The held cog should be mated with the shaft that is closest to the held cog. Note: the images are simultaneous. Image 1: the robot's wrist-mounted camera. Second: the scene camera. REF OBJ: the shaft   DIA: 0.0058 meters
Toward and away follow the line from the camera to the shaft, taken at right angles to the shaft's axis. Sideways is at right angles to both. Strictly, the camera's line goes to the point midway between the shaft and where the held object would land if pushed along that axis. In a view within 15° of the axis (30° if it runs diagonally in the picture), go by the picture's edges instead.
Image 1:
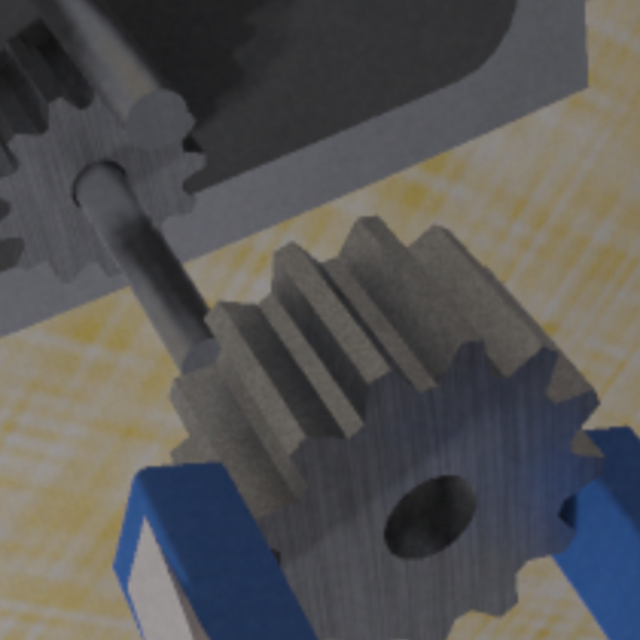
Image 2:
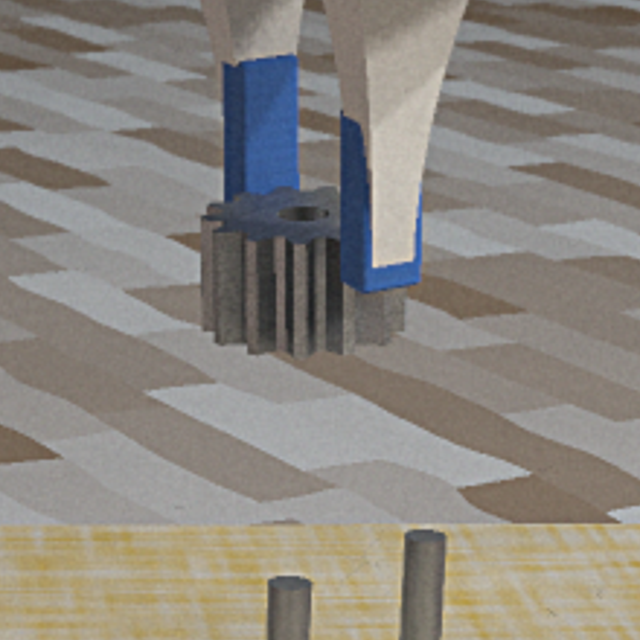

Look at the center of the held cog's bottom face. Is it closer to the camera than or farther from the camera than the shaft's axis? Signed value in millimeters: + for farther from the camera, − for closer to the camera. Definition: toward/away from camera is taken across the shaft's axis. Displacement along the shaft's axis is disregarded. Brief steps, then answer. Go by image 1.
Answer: Image 1: leading end at (340,383), shaft at (156,120)
Image 2: leading end at (303,325), shaft at (290,582)
Let g be the gap along the axis, d the offset away from image 1's camera, and s the offset to the right in image 1
s ≈ -0.1 mm
In image 1 it looks 22.1 mm out along the axis: 0.62 g + 0.79 d = 22.1
In image 2 it looks 33.0 mm out along the axis: 0.95 g + 0.31 d + 0.11 s = 33.0
Solving: g = 34.4 mm, d = 0.9 mm
So: 0.9
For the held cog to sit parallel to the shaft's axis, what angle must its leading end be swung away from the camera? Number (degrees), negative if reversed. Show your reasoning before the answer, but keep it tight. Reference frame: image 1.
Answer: Leading end at (340,383)
10 mm back along its center line: (400,471)
If it were straight, that would be at (403,479)
The difference has a component of 8.3 px closer to the camera
At about 9.23 px/mm, that's 8.3 / 9.23 = 0.9 mm
Its tail end leans asin(0.9 / 10) = 5° that way, so its leading end points farther from the camera
So: -5
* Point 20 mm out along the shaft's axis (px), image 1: (252,253)
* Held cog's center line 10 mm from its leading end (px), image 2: (303,250)
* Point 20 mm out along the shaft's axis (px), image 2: (295,436)
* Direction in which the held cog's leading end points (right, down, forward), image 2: [0.05, 0.93, 0.37]
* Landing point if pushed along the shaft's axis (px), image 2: (293,580)
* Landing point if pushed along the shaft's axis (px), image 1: (161,129)
